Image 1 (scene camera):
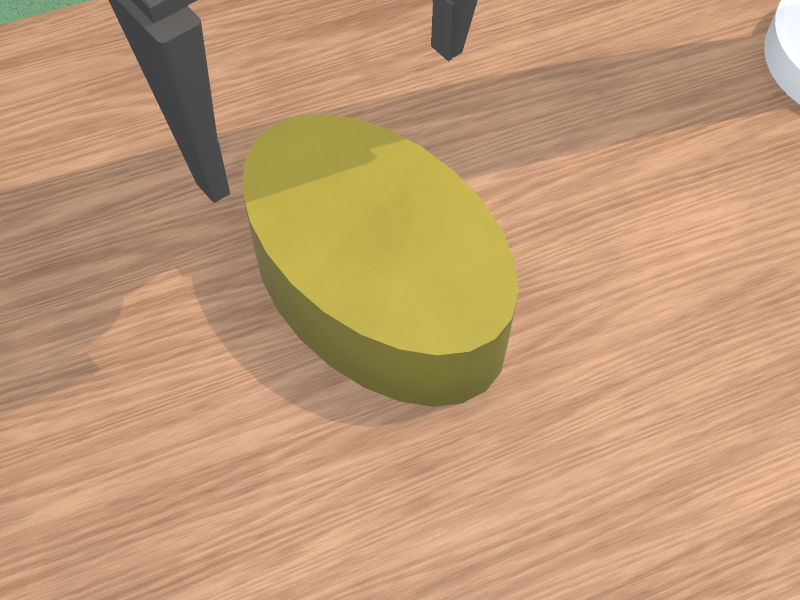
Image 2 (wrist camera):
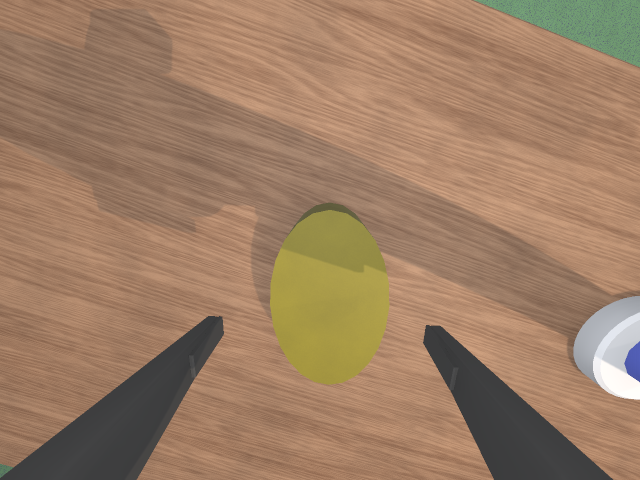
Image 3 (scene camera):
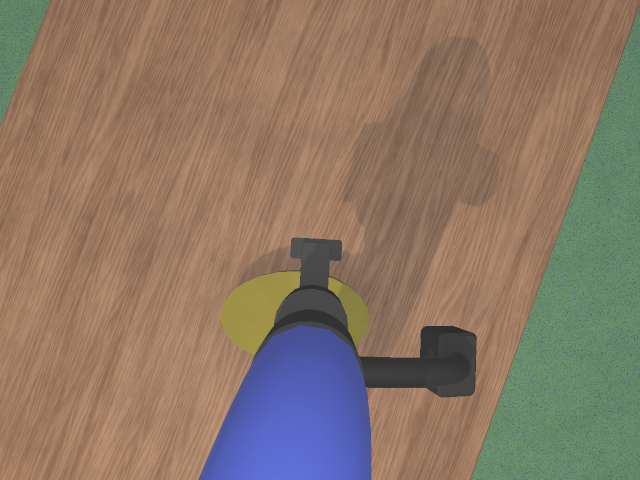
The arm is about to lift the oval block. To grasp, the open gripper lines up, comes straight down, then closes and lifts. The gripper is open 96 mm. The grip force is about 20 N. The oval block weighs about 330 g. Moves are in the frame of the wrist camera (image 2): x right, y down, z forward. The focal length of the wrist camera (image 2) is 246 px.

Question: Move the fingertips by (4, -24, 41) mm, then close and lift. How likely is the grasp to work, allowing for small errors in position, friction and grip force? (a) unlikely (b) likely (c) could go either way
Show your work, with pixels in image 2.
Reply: Open fingertips: (254, 266) and (402, 271)
Their height above the table: 47 mm
Way in: clear.
Between the pads: nothing. They close 4 mm short of it.
Answer: a

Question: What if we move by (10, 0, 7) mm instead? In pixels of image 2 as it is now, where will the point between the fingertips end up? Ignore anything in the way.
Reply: (343, 324)

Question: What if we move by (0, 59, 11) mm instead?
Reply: (322, 434)

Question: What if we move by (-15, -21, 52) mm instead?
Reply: (300, 270)

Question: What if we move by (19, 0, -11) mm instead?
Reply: (367, 338)

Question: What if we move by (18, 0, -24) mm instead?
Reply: (369, 351)

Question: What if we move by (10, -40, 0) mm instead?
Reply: (343, 246)

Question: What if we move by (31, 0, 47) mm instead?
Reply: (367, 303)

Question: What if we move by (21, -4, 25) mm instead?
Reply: (359, 306)
